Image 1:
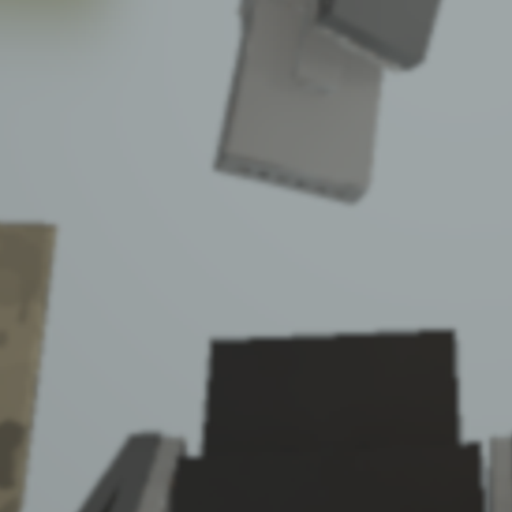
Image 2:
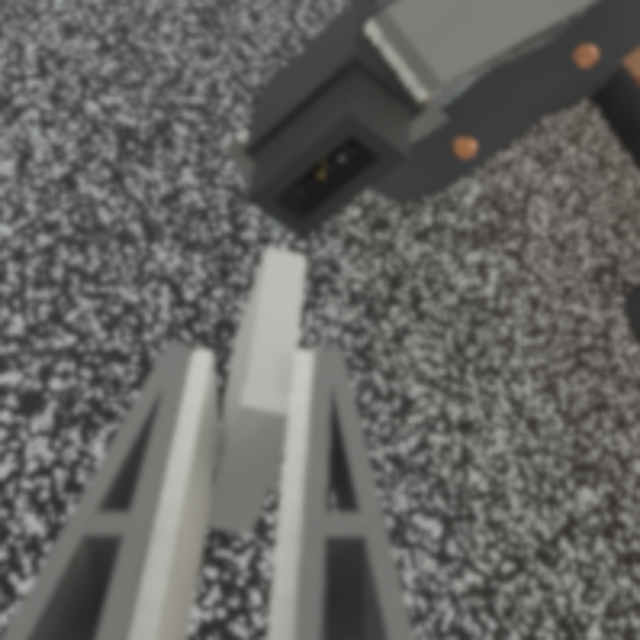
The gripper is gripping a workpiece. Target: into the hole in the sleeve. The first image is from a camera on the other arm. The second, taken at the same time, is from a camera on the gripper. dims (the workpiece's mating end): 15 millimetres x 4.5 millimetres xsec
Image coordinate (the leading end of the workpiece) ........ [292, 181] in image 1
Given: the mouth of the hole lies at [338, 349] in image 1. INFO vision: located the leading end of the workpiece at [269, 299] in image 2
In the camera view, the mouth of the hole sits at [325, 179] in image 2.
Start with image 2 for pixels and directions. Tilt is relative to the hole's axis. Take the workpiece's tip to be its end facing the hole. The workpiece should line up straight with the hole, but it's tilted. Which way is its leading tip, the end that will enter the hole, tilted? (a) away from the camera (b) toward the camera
a
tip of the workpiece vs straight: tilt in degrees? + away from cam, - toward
+6°
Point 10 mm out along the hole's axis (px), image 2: [316, 239]
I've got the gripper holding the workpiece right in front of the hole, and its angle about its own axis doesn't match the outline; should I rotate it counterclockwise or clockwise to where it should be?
Rotate it 26° clockwise.
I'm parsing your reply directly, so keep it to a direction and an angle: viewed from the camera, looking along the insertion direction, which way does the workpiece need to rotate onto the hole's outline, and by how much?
clockwise 26°
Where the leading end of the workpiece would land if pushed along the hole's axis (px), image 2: [289, 192]
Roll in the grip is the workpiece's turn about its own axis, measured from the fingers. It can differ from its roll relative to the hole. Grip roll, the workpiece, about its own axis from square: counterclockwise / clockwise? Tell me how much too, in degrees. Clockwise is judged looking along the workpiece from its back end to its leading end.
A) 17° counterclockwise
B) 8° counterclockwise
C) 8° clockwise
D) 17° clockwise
D
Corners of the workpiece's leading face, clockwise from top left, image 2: [266, 244], [306, 254], [272, 350], [234, 342]
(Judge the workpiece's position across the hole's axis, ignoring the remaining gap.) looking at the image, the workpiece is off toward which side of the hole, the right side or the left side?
the left side
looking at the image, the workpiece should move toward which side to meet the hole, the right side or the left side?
the right side
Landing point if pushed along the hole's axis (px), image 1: [284, 357]
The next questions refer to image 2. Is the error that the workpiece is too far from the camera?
Yes
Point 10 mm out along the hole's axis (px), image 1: [339, 239]
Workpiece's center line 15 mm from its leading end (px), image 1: [312, 52]
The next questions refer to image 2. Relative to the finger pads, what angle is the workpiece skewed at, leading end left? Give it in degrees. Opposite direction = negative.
0
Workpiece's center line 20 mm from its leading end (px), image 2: [246, 468]
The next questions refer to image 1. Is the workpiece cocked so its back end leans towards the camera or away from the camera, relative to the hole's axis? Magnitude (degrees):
0°
